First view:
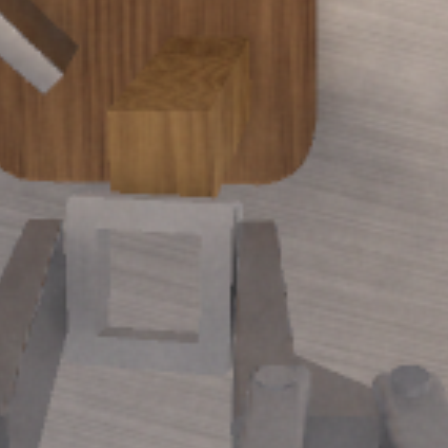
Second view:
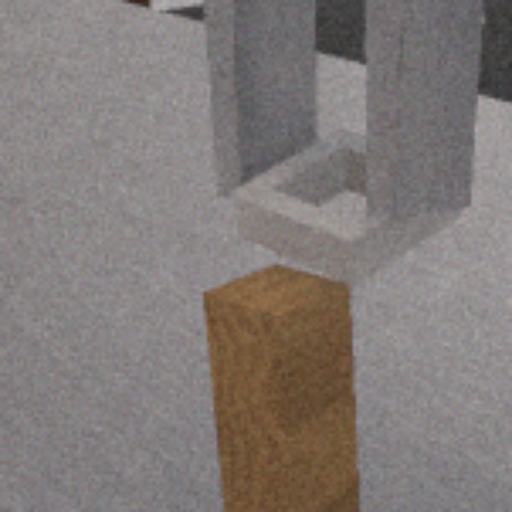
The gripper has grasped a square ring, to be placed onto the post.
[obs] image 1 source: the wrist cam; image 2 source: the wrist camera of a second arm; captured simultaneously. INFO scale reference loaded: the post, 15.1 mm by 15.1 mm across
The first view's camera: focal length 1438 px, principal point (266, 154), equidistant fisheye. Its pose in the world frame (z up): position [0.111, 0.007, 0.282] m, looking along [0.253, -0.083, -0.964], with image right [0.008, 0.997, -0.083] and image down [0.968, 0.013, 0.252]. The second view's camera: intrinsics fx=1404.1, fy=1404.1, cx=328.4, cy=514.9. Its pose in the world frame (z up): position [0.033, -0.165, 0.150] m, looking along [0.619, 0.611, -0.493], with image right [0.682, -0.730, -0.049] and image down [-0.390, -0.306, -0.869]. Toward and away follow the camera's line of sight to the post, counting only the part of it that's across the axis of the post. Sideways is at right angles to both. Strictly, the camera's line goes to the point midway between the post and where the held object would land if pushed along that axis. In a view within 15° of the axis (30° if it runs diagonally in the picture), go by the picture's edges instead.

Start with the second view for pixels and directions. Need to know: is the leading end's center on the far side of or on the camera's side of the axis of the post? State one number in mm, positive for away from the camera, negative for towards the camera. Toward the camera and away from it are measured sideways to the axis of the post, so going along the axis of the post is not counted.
12.0

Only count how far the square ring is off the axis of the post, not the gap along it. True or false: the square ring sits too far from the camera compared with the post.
True

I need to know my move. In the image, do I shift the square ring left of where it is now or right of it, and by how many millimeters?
Left of it, 11.3 mm

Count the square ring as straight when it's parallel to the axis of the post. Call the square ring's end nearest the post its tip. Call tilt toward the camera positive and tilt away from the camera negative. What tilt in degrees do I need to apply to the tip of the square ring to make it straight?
+12°

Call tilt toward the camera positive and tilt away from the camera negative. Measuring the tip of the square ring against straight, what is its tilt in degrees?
-12°

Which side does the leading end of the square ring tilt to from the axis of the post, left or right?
Right

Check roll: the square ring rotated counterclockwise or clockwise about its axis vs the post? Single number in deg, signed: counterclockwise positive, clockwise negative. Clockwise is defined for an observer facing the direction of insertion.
-1
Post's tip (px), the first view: (159, 161)
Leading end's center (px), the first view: (160, 277)
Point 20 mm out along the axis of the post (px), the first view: (136, 199)
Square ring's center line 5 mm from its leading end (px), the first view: (151, 283)
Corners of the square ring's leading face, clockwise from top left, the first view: (82, 190), (244, 199), (239, 365), (80, 352)
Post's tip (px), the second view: (276, 288)
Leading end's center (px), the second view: (350, 226)
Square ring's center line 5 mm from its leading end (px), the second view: (347, 196)
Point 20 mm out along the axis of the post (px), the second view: (266, 150)
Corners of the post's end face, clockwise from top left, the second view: (202, 292), (276, 263), (350, 284), (276, 315)
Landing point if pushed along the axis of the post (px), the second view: (351, 256)
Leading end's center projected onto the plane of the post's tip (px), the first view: (165, 267)
